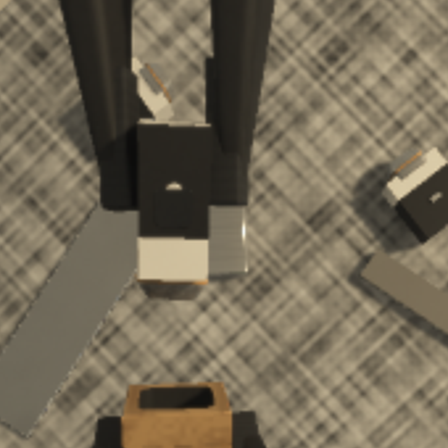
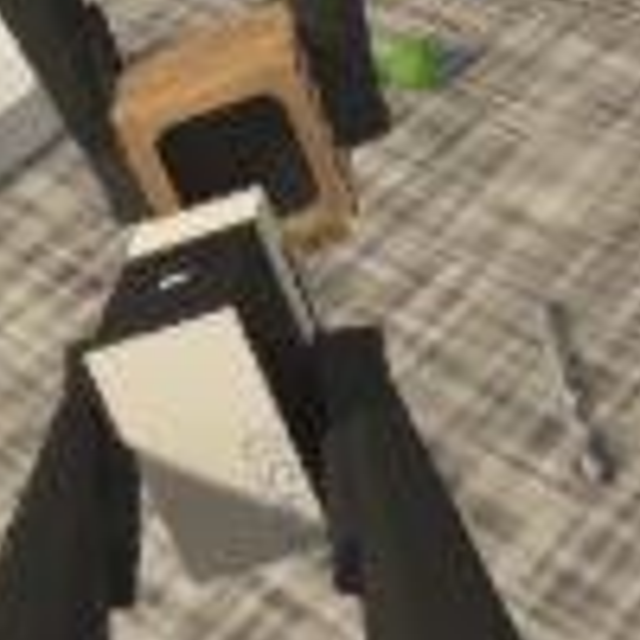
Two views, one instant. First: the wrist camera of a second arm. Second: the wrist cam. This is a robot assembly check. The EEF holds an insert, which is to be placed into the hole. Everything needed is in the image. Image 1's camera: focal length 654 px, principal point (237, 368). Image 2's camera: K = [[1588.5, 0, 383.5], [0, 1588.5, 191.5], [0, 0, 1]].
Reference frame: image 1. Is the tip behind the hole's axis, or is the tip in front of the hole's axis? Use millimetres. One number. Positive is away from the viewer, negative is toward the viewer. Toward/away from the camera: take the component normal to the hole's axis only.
4
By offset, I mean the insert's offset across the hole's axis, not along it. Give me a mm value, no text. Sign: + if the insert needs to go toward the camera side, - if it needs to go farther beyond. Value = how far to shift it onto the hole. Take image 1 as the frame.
4
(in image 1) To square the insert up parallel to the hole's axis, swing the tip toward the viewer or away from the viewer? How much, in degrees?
Toward, 7°
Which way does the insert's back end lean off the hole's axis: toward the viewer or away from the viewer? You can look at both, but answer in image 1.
Toward
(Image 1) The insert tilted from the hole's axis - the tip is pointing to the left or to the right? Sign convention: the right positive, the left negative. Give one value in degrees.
-3
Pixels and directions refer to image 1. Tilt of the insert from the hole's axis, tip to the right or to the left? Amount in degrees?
Left, 3°
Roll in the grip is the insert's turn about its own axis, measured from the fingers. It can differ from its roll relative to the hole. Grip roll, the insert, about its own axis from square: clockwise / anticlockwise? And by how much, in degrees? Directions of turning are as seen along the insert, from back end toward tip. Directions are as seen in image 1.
Anticlockwise, 20°
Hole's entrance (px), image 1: (176, 397)
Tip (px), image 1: (171, 292)
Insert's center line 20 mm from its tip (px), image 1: (173, 208)
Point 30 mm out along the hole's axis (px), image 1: (172, 275)
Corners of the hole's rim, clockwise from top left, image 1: (140, 387), (211, 385), (216, 407), (137, 411)
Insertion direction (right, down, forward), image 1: [0.01, 0.96, 0.26]
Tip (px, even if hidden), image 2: (249, 287)
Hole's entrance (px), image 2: (237, 168)
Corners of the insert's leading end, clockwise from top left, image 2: (185, 259), (277, 228), (313, 314), (222, 344)
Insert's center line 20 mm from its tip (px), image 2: (232, 363)
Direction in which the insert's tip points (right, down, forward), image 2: [0.01, -0.35, 0.93]
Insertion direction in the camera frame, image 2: [-0.07, -0.45, 0.89]
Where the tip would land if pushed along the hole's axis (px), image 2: (250, 191)
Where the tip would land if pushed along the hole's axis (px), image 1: (175, 392)
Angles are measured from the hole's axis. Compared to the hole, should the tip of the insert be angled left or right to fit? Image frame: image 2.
Left.
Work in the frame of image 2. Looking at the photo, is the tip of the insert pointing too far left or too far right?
It's pointing too far right.
